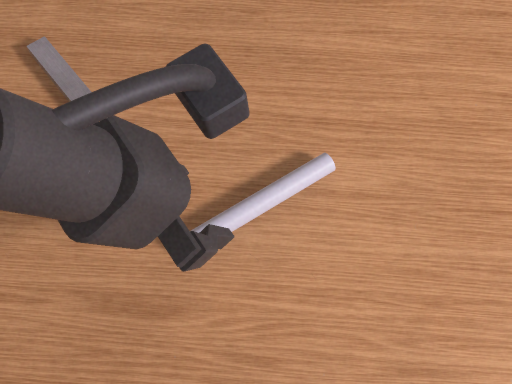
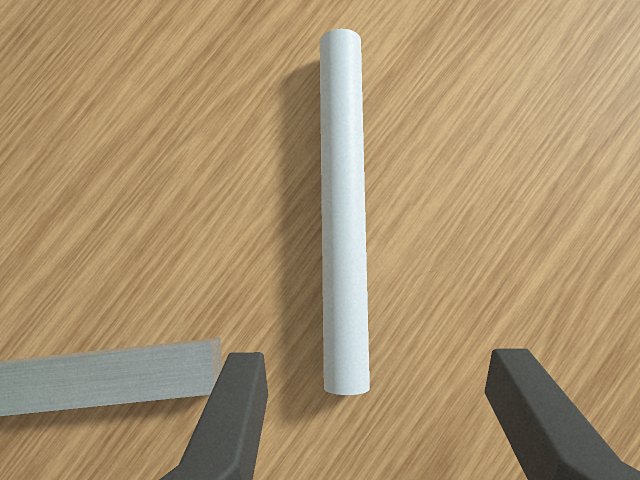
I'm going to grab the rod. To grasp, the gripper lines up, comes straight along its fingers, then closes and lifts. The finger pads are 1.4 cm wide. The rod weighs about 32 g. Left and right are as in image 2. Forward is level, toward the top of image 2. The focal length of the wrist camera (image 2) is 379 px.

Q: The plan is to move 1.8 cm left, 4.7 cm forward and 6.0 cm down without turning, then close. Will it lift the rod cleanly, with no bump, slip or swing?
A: Yes.

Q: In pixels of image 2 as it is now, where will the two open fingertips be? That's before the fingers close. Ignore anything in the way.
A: (248, 219) and (375, 216)

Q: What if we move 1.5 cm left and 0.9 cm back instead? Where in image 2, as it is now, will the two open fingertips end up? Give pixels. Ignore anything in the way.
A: (203, 416) and (425, 414)

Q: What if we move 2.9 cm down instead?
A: (281, 352) and (449, 350)

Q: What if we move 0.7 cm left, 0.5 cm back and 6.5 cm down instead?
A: (276, 349) and (404, 347)
